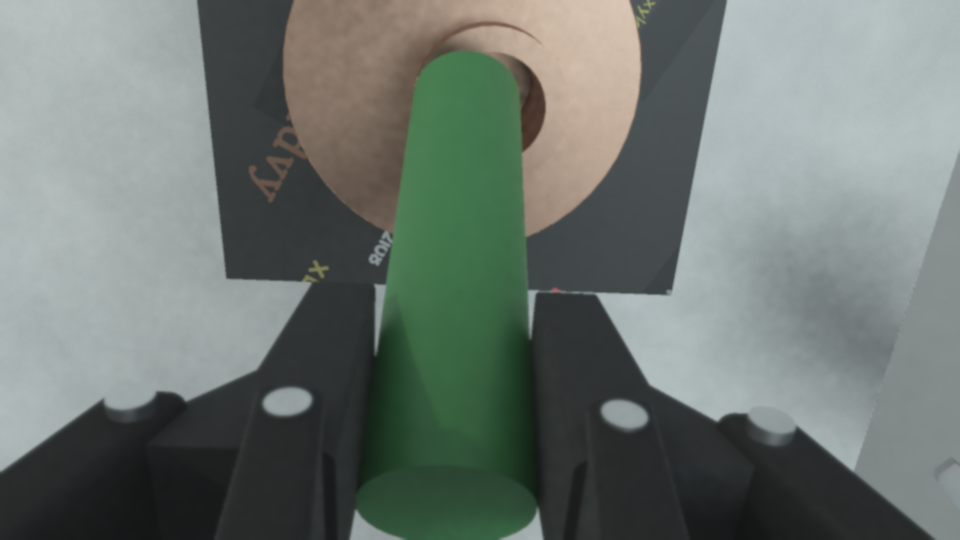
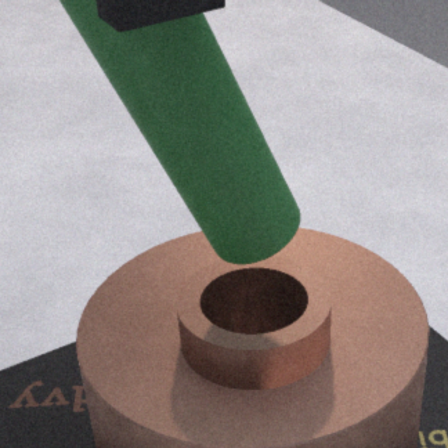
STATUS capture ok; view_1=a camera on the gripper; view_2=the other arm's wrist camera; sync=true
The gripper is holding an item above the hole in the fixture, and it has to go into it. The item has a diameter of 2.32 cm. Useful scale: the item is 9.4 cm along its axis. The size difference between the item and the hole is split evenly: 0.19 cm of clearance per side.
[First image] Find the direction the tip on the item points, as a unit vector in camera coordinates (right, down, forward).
[0.02, -0.73, 0.68]
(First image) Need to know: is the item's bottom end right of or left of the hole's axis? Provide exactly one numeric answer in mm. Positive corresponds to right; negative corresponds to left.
-6.1
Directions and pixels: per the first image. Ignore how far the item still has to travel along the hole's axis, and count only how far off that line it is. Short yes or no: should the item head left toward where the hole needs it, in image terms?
No
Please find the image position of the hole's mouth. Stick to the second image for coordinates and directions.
(254, 299)
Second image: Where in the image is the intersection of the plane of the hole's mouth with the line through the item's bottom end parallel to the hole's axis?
(258, 280)
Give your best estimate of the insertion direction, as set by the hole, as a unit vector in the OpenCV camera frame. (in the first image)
[-0.02, -0.41, 0.91]
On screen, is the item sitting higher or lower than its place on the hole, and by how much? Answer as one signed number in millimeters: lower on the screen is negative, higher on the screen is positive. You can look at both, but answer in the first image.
+5.4 mm
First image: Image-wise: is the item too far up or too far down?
Too far up
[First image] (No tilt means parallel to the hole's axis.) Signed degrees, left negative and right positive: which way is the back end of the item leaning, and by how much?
-2°
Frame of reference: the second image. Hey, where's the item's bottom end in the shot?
(256, 228)
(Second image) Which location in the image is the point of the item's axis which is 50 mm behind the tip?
(165, 64)
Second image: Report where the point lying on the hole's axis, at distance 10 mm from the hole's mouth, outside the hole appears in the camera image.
(252, 266)
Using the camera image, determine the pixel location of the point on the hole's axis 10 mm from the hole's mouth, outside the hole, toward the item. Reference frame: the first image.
(492, 118)
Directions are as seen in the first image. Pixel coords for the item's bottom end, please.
(466, 99)
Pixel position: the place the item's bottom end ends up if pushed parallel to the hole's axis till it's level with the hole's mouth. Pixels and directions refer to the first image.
(465, 87)
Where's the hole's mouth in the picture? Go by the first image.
(490, 109)
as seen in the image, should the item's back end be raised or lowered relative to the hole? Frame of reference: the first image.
it should be raised.
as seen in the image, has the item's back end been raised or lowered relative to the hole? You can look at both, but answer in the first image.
it's been lowered.
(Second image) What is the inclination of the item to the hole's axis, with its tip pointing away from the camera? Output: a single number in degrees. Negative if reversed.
11
